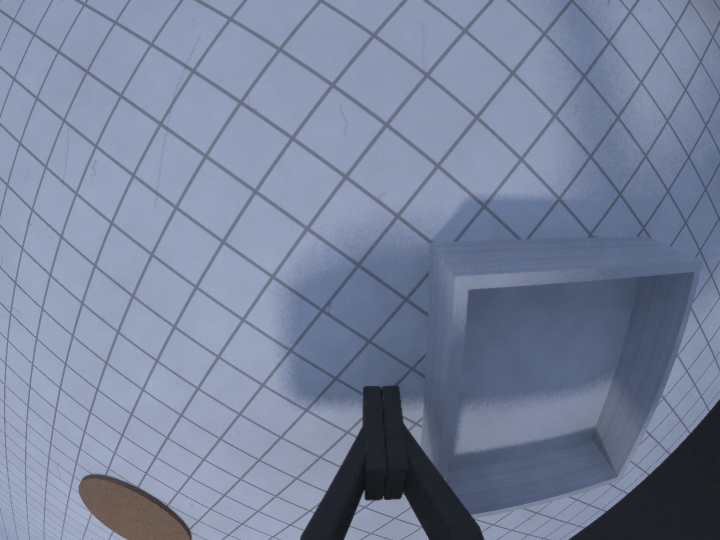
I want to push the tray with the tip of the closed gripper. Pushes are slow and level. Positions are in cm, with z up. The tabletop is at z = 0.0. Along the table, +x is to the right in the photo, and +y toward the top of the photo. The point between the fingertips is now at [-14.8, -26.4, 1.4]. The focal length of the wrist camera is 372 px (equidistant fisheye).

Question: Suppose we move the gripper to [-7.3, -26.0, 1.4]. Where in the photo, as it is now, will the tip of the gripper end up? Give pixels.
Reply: [557, 385]

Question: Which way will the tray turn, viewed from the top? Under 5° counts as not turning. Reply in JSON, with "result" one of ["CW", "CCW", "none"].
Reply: {"result": "none"}

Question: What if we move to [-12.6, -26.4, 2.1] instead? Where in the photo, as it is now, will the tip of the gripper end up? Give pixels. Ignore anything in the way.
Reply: [438, 414]
